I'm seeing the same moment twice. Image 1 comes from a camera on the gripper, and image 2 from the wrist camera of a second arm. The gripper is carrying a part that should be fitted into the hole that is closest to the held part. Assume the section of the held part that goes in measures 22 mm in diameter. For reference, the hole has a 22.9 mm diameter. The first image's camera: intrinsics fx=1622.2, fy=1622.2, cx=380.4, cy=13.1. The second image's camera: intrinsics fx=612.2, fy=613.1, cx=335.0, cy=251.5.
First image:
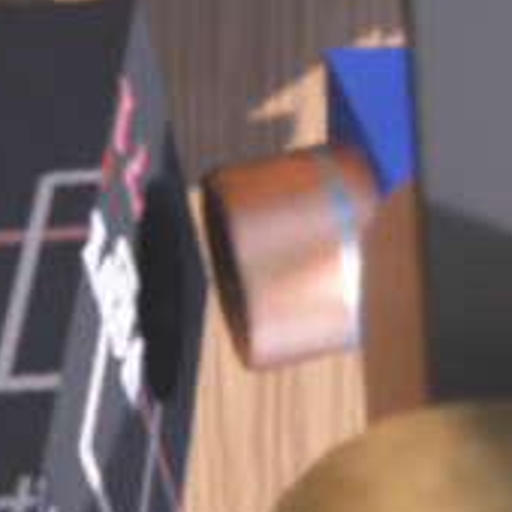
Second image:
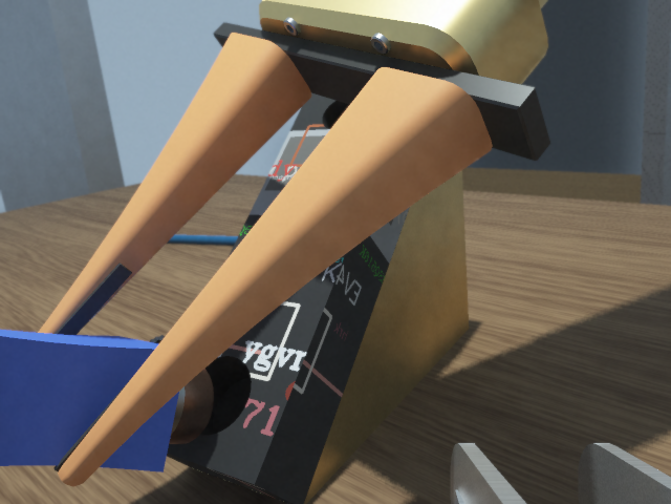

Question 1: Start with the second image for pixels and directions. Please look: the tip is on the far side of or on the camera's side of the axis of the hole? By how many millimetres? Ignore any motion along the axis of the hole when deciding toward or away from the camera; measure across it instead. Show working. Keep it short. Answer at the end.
The second image: tip at [187, 401], hole at [215, 394]
The first image: tip at [224, 272], hole at [161, 290]
Let g be the gap along the axis, d the offset away from the second image's camera, and s the offset downward in the second image
s ≈ 5.5 mm
In the second image it looks 5.3 mm out along the axis: 0.67 g + 0.74 d - 0.02 s = 5.3
In the first image it looks 6.6 mm out along the axis: 0.98 g + 0.13 d + 0.17 s = 6.6
Solving: g = 5.5 mm, d = 2.4 mm
Answer: far side, 2.4 mm
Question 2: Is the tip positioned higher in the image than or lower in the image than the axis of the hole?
lower
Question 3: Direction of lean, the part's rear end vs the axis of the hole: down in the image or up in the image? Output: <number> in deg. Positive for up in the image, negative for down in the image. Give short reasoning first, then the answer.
Tip at [187, 401]
30 mm back along its center line: [86, 396]
If it were straight, that would be at [110, 355]
The difference has a component of 48.1 px down in the image
At about 4.57 px/mm, that's 48.1 / 4.57 = 10.5 mm
Its rear end leans asin(10.5 / 30) = 20° that way, so its tip points up in the image
Answer: -20
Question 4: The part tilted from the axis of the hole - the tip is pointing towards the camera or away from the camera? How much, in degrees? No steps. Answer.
towards, 3 degrees
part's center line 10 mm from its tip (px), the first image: [316, 250]
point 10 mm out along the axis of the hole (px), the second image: [194, 380]
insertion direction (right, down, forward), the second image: [0.42, 0.54, 0.73]
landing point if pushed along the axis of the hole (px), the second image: [199, 408]
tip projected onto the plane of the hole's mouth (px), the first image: [172, 275]
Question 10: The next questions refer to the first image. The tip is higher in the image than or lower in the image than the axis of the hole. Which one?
higher
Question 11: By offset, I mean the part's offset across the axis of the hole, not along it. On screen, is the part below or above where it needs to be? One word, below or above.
above
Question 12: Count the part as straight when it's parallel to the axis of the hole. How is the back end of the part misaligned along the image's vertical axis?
Tilted up
